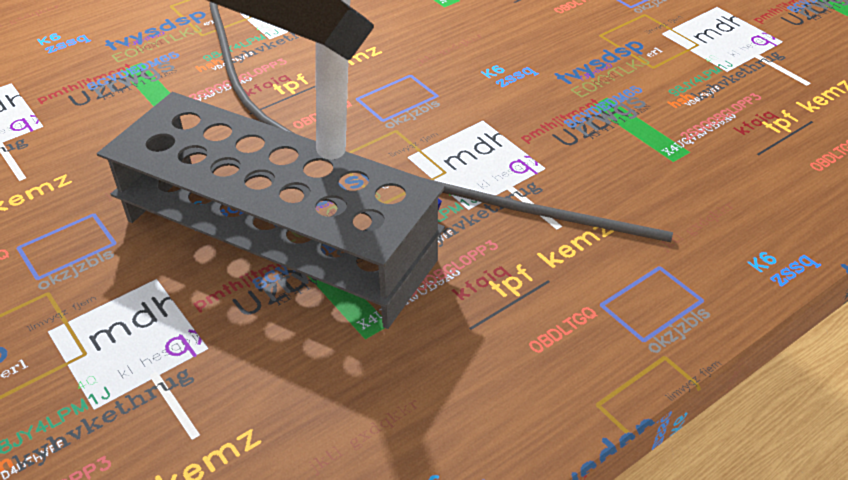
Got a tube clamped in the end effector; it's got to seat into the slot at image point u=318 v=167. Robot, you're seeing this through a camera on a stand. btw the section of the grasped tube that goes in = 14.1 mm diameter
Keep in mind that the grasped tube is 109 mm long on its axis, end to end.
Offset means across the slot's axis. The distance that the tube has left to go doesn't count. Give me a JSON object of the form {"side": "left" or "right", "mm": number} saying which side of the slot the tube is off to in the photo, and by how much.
{"side": "right", "mm": 7.1}
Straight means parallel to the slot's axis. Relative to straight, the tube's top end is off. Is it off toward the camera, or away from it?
toward
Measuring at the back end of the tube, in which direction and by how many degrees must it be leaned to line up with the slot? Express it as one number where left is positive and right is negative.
+4°
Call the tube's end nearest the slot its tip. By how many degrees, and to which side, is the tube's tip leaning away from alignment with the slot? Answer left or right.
4 degrees, left
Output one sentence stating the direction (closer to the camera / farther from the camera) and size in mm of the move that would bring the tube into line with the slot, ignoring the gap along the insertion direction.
Move it 2.4 mm closer to the camera.
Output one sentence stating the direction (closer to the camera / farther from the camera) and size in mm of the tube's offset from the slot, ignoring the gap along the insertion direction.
The tube is 2.4 mm farther from the camera.
